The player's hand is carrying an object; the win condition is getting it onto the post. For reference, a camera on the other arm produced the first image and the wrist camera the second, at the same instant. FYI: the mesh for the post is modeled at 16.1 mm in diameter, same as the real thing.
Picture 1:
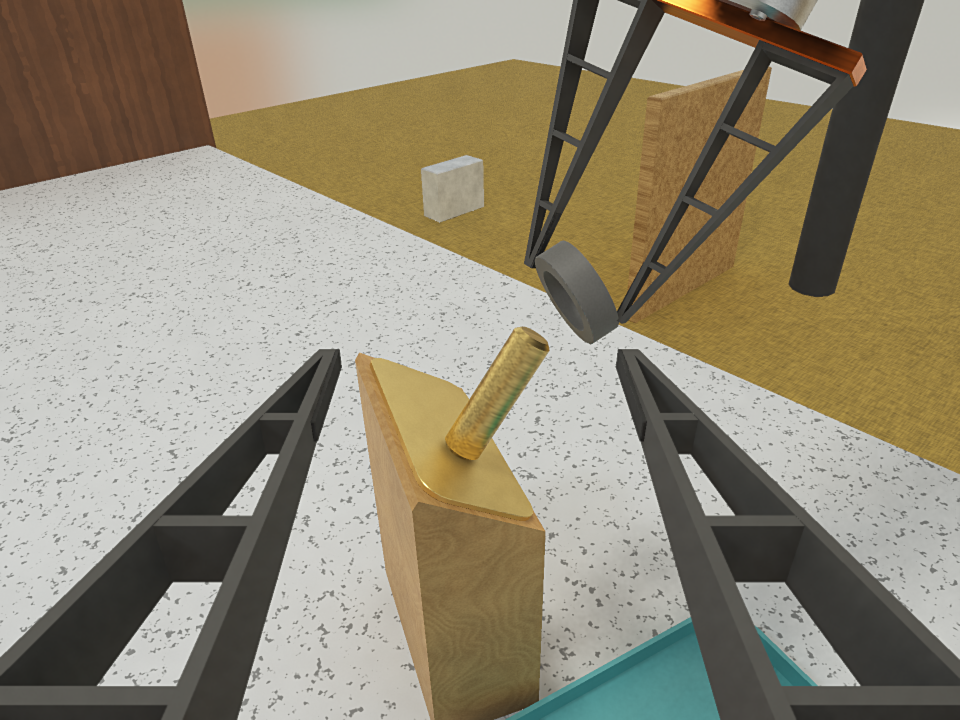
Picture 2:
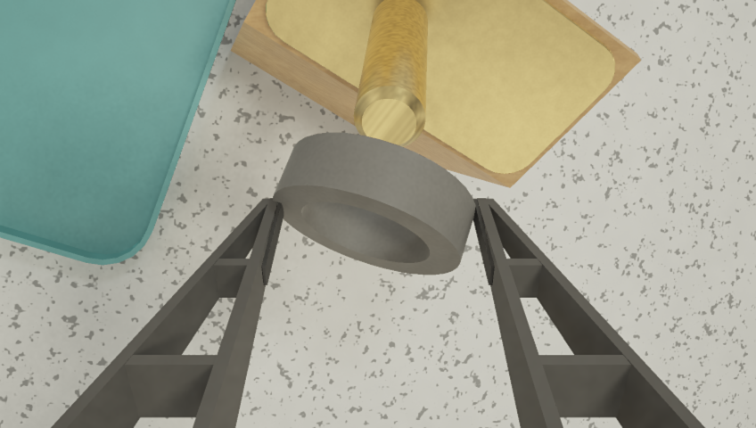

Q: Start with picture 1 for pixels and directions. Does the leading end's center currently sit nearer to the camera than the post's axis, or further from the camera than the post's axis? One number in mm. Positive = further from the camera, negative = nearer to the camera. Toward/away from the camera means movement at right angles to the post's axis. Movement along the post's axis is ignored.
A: 5
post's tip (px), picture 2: [389, 123]
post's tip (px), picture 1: [534, 335]
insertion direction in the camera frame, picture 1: [-0.51, 0.81, 0.31]
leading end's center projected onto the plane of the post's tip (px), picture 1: [540, 335]
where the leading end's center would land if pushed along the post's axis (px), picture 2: [387, 142]
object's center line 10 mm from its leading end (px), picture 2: [367, 228]
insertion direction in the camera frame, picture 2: [0.07, -0.62, 0.78]
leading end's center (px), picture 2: [382, 184]
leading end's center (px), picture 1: [563, 301]
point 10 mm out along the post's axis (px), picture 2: [386, 147]

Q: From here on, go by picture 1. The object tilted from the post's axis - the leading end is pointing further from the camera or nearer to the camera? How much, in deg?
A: 23° nearer

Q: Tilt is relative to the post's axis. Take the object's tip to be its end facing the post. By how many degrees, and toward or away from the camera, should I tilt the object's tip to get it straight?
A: 23 degrees, away from the camera.
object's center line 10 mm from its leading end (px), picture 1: [585, 287]
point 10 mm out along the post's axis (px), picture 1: [548, 313]

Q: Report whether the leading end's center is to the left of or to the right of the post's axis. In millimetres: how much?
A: 2 mm right

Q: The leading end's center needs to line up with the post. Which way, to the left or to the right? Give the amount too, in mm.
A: 2 mm left

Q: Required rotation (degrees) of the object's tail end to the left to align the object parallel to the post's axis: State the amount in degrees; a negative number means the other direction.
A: 24

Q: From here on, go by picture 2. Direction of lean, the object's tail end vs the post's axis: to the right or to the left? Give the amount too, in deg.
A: 13° left

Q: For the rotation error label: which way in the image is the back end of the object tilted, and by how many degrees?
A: Left, 13°

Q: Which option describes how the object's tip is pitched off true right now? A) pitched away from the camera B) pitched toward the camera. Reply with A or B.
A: B

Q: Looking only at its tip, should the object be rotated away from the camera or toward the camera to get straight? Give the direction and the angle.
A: Away from the camera, 30°
